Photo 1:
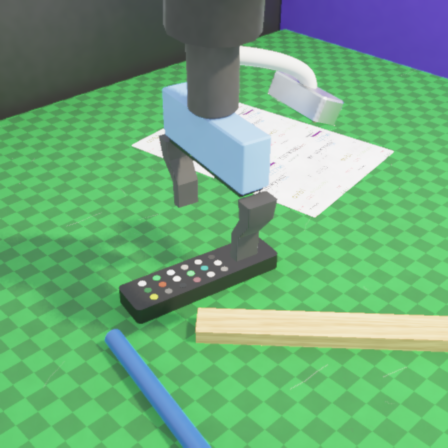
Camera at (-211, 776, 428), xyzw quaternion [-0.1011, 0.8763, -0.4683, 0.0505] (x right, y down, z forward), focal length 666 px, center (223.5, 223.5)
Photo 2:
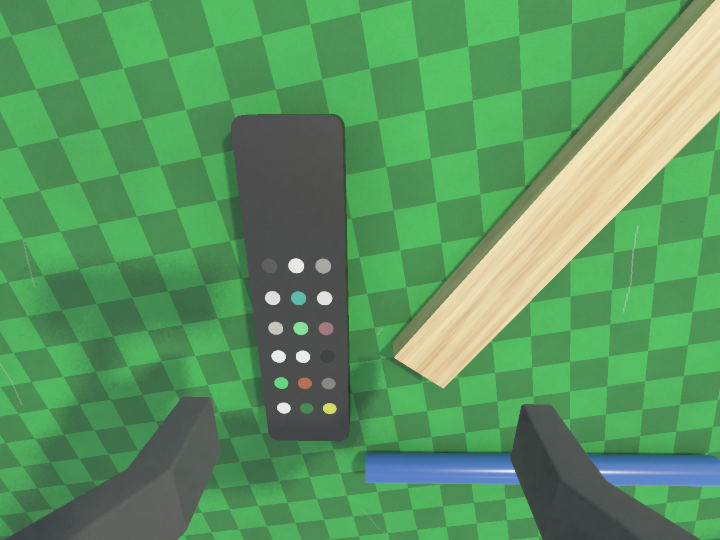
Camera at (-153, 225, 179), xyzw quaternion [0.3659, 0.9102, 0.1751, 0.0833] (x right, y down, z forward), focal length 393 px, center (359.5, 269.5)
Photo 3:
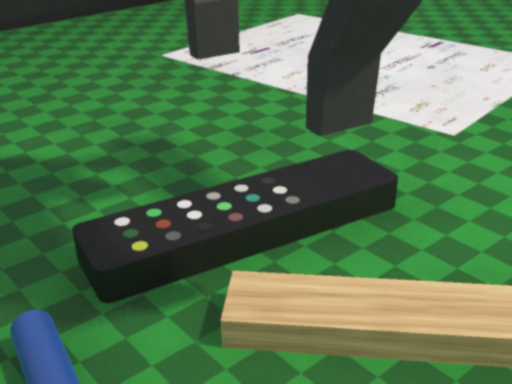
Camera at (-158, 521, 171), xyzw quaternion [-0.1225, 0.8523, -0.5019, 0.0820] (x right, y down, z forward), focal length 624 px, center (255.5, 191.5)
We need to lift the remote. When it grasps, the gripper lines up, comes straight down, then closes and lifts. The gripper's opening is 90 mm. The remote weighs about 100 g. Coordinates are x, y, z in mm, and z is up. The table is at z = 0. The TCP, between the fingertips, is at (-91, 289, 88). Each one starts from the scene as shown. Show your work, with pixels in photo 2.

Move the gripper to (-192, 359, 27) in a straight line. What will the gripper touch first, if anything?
Path of the gripper's tip: (364, 429) to (657, 286)
Height above the table: 88 mm to 27 mm
Nothing is in the way.
Answer: Nothing

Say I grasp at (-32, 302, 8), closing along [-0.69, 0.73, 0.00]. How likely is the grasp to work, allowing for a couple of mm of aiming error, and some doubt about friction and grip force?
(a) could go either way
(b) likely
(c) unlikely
Open fingertips: (221, 383) and (387, 392)
Their height above the table: 8 mm
Way in: clear.
The fingers overlap it by 10 mm from their tips.
Width at the pads: 43 mm
Once gripped, the pads press on it head-on.
Weight: about 100 g
Center of mass: (302, 297), 55 mm horizontally from the middle of where it's gripped
The pads can hold that.
Answer: b

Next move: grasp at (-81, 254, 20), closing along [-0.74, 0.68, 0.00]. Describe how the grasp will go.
Open fingertips: (195, 282) and (396, 279)
Their height above the table: 20 mm
Way in: clear.
Between the pads: nothing. They close 2 mm short of it.
Answer: The fingers miss it, and close on air.

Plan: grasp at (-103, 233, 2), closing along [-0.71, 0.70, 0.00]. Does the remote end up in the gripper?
Open fingertips: (203, 202) and (399, 205)
Their height above the table: 2 mm
Way in: clear.
The fingers overlap it by 15 mm from their tips.
Width at the pads: 43 mm
Once gripped, the pads press on it head-on.
Weight: about 100 g
Center of mass: (302, 297), 45 mm horizontally from the middle of where it's gripped
The pads can hold that.
Answer: Yes

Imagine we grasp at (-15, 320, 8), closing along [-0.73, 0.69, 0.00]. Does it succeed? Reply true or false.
Open fingertips: (228, 423) and (387, 424)
Their height above the table: 8 mm
Way in: clear.
The fingers overlap it by 10 mm from their tips.
Width at the pads: 43 mm
Once gripped, the pads press on it head-on.
Weight: about 100 g
Center of mass: (302, 297), 78 mm horizontally from the middle of where it's gripped
The pads can hold that.
Answer: true
